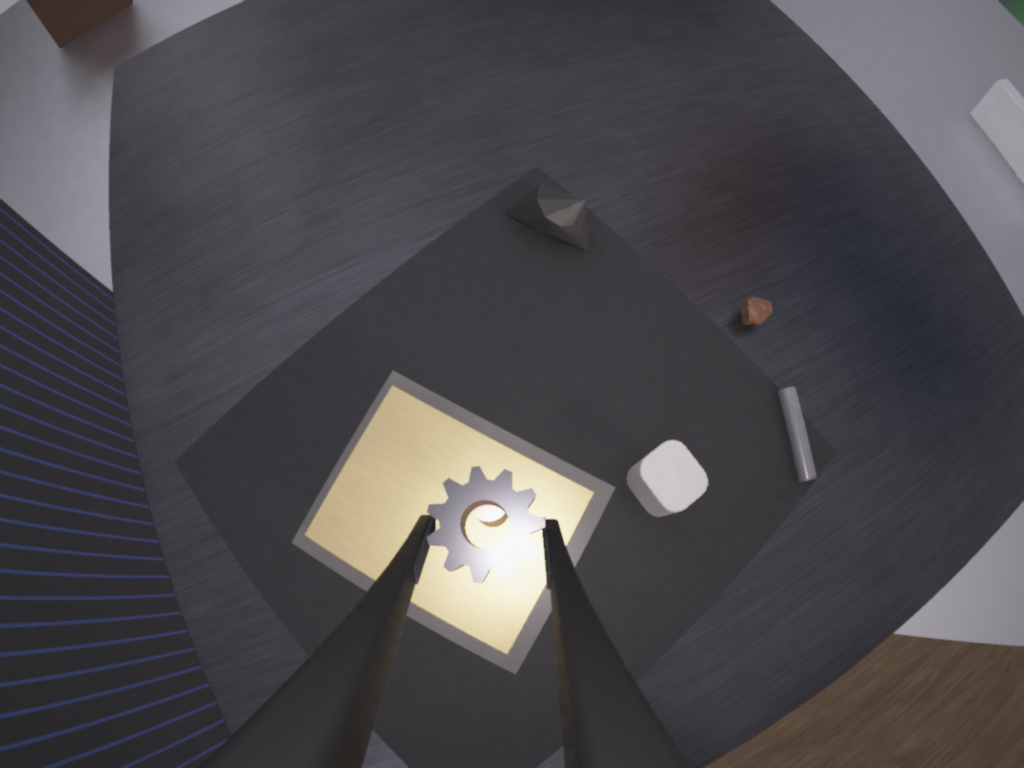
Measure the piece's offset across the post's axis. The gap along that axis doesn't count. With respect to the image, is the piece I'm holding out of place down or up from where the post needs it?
down
